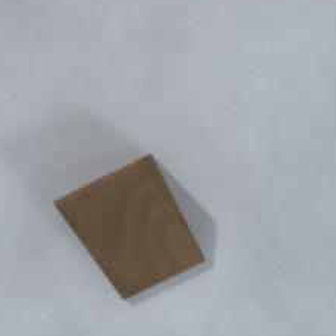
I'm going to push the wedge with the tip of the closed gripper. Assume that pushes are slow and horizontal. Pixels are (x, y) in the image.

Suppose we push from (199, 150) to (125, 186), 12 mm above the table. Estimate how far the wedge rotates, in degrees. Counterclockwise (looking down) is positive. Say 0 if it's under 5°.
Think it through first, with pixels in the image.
In the image, it goes mostly left.
The center of mass is at (126, 216).
The push's line passes above the center of mass.
Pushing left, above the center of mass, turns it counterclockwise.
Answer: 32
